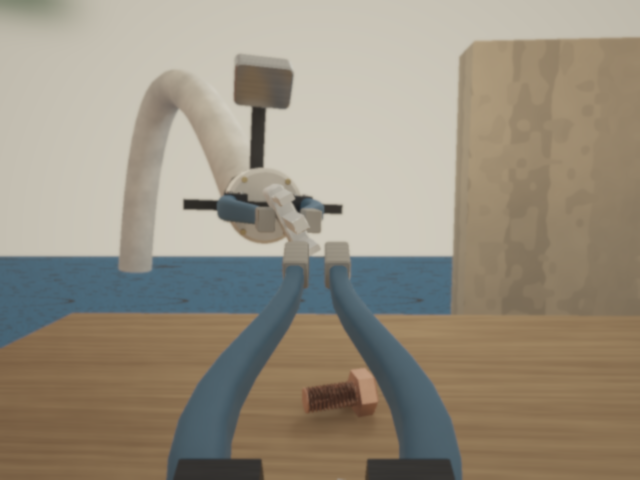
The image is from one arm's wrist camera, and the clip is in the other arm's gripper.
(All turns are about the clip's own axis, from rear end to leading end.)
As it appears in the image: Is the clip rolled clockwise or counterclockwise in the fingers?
counterclockwise
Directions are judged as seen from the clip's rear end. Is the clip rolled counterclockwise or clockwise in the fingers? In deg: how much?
clockwise, 30°
